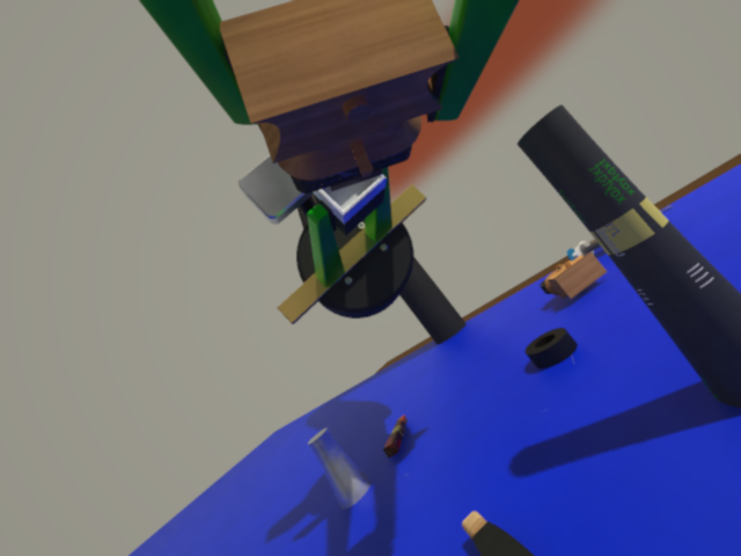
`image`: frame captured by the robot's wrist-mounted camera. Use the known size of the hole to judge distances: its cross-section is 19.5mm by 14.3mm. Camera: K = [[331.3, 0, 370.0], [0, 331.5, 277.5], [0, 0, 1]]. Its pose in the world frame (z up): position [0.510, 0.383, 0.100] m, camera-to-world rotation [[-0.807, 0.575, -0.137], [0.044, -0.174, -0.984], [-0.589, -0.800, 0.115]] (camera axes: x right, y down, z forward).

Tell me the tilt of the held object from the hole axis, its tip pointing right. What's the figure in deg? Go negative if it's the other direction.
1

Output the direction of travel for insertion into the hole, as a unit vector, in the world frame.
[0.00, -1.00, -0.05]

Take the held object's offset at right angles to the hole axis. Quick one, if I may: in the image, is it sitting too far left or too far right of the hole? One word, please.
right

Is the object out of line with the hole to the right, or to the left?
right

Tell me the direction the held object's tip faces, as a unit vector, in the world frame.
[-0.03, -1.00, -0.03]

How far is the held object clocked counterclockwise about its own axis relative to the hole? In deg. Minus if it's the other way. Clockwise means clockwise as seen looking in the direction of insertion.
-24

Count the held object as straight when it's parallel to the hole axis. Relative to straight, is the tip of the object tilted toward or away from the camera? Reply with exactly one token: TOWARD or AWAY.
AWAY

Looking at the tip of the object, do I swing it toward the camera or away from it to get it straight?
Toward

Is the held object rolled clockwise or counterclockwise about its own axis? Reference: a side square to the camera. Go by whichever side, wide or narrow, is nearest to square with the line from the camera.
Counterclockwise

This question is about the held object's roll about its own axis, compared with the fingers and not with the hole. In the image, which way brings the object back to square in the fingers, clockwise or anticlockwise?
clockwise

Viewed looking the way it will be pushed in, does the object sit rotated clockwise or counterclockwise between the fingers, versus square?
counterclockwise

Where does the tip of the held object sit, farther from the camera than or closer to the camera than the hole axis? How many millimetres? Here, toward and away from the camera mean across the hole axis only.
1 mm closer

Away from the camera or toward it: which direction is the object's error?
Toward the camera.

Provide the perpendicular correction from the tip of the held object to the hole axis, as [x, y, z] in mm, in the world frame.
[0.3, -0.1, 1.8]
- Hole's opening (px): (348, 181)
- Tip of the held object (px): (350, 167)
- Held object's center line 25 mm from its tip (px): (346, 123)
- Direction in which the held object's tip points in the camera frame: [-0.01, 0.18, 0.98]
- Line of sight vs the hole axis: 29°
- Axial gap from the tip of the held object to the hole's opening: 12 mm
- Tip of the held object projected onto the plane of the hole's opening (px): (352, 184)
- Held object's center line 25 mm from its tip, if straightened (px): (347, 120)
